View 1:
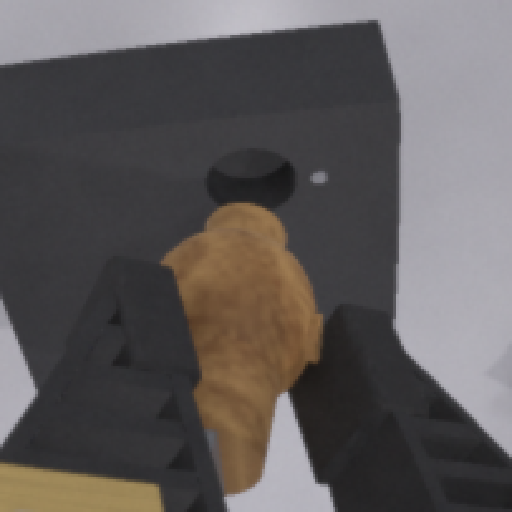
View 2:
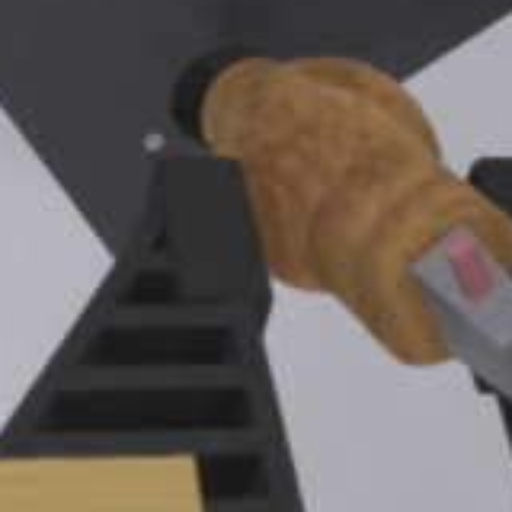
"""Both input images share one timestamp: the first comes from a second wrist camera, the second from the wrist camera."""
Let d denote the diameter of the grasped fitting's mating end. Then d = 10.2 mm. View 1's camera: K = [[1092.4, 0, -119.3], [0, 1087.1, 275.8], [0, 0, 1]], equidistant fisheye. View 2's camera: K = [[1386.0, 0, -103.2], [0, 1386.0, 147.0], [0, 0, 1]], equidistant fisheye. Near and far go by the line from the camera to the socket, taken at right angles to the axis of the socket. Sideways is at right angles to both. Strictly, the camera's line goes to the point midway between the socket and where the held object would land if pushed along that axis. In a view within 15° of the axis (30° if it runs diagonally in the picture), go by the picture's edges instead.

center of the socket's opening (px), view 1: (251, 182)
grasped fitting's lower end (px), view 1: (246, 231)
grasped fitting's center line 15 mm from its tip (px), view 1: (227, 324)
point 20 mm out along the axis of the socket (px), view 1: (260, 306)
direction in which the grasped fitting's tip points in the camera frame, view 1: [0.35, -0.74, 0.58]
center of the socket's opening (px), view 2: (225, 95)
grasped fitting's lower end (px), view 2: (245, 103)
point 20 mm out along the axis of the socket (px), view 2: (296, 209)
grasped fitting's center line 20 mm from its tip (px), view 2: (361, 205)
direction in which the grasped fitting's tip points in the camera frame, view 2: [-0.31, -0.46, 0.83]
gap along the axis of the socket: 0.60 cm
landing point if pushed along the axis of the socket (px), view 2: (225, 72)
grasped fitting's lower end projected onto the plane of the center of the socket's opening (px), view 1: (243, 196)
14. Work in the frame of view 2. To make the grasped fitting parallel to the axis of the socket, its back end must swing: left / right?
left
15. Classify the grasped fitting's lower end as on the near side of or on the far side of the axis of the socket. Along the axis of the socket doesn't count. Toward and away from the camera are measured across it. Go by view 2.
near side
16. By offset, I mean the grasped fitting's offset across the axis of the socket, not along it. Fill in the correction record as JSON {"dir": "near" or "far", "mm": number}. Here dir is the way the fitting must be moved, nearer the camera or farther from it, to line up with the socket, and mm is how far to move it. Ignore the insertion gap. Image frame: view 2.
{"dir": "far", "mm": 2.4}
